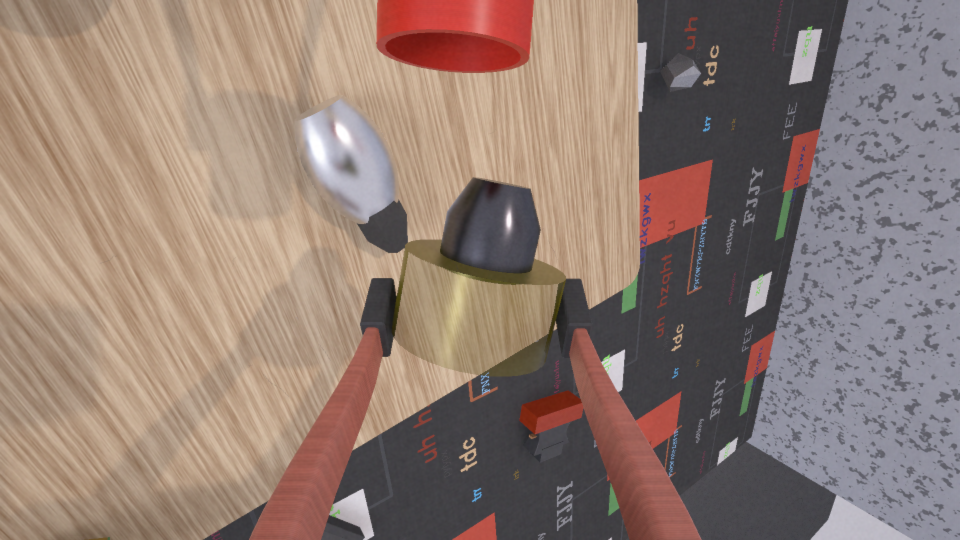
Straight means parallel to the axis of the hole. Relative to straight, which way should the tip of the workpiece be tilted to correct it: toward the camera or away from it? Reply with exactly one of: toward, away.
away
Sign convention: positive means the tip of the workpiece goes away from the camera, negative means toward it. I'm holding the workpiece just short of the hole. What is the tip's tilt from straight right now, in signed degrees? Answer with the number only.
-3
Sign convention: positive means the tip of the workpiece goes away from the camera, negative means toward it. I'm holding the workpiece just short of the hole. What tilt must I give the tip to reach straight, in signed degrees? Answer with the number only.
3
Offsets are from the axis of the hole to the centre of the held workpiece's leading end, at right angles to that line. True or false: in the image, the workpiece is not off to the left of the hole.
True
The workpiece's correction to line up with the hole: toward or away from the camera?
Toward
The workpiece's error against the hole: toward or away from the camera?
Away
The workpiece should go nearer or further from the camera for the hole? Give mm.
Nearer, 28.8 mm.
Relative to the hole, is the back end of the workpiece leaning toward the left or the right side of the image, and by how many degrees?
Toward the left side, 7 degrees
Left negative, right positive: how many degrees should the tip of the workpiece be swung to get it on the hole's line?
-7°
